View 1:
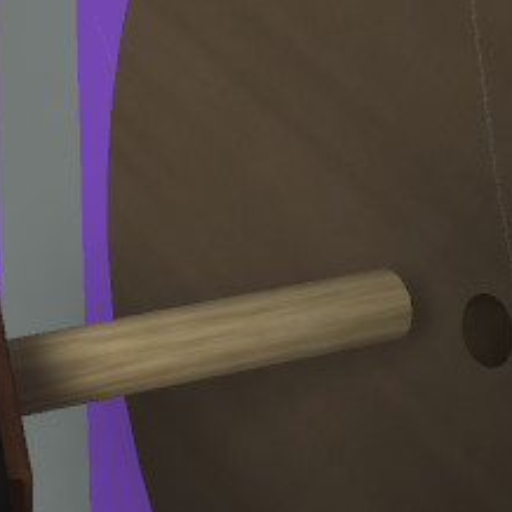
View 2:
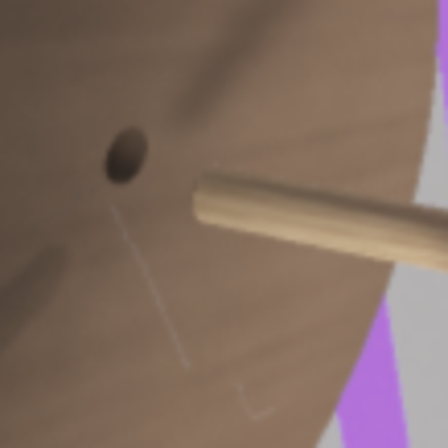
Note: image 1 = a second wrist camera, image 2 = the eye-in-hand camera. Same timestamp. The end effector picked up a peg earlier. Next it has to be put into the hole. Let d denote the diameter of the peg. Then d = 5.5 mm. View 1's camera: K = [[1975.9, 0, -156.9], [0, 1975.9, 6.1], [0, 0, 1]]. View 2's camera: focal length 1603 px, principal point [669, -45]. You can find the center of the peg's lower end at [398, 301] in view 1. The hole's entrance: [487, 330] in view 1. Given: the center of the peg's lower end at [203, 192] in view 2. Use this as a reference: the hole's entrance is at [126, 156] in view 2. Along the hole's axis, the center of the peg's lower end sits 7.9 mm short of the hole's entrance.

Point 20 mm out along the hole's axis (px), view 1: [279, 351]
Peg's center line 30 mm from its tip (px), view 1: [62, 368]
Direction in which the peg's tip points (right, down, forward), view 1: [0.92, -0.10, 0.39]
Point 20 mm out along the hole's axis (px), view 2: [298, 207]
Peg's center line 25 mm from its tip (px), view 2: [426, 236]
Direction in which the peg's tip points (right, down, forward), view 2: [-0.92, -0.10, 0.39]
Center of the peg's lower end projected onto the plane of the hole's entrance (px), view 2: [138, 172]
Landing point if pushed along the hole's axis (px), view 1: [477, 294]

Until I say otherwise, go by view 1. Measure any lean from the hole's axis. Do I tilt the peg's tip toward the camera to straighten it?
No.

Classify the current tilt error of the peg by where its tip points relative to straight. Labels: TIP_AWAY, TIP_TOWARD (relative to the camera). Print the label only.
TIP_TOWARD

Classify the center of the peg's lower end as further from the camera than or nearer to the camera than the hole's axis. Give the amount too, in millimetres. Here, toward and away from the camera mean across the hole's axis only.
Further, 0.4 mm

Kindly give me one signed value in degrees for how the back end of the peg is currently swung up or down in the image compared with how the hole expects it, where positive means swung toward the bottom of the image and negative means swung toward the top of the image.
+5°

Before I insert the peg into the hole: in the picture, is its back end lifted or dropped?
Dropped
